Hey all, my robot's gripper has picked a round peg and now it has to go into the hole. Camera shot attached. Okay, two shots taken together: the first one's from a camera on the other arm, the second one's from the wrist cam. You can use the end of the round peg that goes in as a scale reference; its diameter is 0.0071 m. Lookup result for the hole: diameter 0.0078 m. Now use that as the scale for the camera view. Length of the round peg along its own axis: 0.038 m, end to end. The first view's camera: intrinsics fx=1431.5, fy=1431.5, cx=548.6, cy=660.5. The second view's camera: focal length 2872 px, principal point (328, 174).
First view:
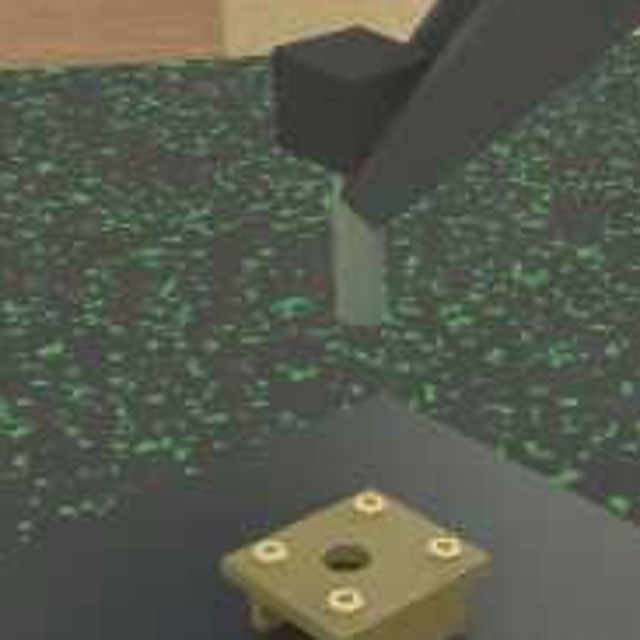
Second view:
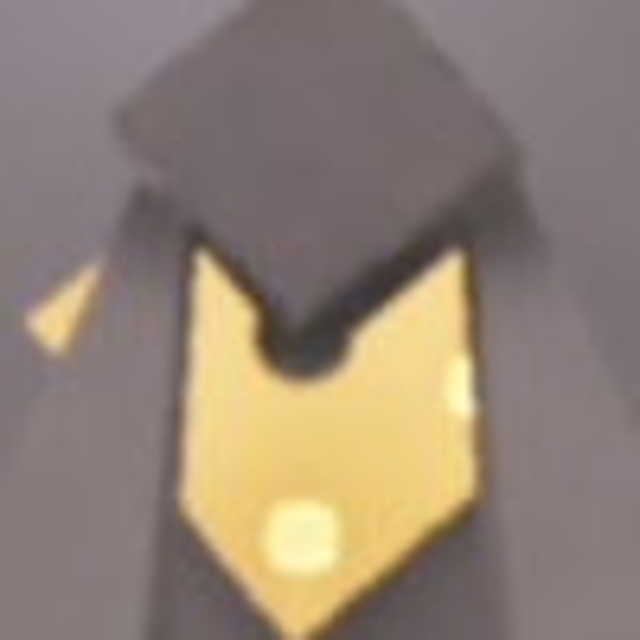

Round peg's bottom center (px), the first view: (360, 321)
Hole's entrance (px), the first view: (346, 557)
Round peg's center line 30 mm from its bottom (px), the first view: (356, 112)
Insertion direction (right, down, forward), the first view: [-0.06, 0.78, 0.62]
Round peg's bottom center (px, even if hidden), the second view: (340, 274)
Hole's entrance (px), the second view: (303, 333)
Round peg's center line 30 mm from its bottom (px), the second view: (320, 163)
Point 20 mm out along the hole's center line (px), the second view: (300, 283)
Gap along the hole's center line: 39.2 mm
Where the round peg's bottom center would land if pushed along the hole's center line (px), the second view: (338, 374)
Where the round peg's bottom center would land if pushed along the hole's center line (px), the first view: (365, 546)
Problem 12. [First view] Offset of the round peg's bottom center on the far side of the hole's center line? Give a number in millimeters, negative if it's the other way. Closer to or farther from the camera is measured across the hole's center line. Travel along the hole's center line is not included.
2.8
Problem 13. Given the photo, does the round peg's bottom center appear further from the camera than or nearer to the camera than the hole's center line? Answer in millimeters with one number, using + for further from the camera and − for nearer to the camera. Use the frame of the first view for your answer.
2.8
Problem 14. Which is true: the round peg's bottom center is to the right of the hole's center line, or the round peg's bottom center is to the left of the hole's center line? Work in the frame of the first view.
Right
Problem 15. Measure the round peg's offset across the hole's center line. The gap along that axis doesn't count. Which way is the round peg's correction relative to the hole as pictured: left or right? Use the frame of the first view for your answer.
Left
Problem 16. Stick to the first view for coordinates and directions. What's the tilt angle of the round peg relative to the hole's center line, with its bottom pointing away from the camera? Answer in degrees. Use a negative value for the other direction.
2
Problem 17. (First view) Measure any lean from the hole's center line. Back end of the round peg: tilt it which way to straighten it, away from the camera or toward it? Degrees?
Away from the camera, 2°
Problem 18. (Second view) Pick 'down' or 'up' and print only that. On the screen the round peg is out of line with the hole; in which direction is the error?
down
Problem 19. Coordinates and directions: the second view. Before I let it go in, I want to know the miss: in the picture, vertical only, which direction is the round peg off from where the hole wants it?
Down
